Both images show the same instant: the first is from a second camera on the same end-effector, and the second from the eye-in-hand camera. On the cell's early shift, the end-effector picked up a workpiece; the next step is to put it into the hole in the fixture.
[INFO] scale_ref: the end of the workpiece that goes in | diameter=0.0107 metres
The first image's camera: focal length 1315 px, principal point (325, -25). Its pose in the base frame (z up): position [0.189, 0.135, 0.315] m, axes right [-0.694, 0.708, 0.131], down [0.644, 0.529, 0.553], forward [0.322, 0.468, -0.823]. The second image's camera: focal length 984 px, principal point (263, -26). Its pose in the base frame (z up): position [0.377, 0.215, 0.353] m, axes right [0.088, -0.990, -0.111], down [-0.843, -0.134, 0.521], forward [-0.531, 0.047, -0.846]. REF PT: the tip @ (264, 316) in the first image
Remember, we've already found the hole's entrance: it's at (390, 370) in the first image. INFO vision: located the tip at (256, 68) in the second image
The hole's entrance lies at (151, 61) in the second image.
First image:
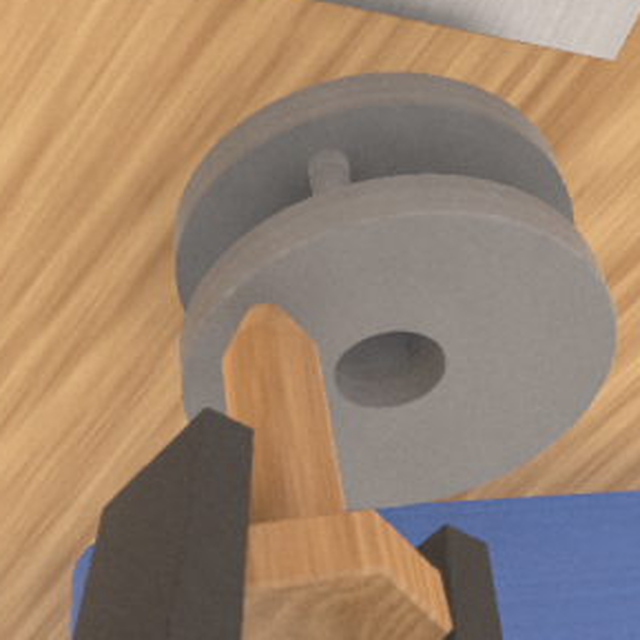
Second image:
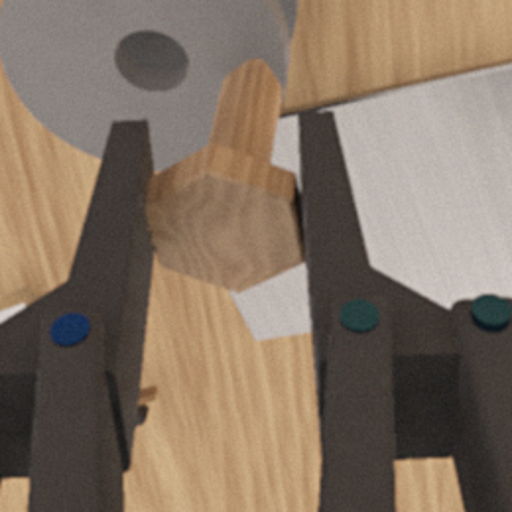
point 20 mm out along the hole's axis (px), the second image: (126, 133)
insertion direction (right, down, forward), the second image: [0.11, -0.52, 0.85]
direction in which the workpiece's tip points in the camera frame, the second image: [0.12, -0.54, 0.84]

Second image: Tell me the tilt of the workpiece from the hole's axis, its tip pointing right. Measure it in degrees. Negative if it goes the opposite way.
0
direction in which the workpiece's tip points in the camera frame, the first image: [-0.15, -0.54, 0.83]

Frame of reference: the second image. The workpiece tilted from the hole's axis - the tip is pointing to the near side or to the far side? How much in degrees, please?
1° to the near side
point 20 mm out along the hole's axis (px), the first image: (421, 516)
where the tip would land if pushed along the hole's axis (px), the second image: (256, 67)
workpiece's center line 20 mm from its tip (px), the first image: (285, 463)

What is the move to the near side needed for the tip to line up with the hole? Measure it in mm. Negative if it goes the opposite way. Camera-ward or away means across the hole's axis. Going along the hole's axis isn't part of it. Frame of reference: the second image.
-4.9

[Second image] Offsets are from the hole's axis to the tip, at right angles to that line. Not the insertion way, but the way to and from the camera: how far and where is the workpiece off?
4.9 mm too close to the camera
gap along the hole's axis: 0.2 mm
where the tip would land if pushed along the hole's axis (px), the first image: (263, 315)
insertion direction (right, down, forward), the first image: [-0.13, -0.55, 0.82]

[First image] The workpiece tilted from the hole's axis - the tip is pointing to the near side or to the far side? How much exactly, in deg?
1° to the far side

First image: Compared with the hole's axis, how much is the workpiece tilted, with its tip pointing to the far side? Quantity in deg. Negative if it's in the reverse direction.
1
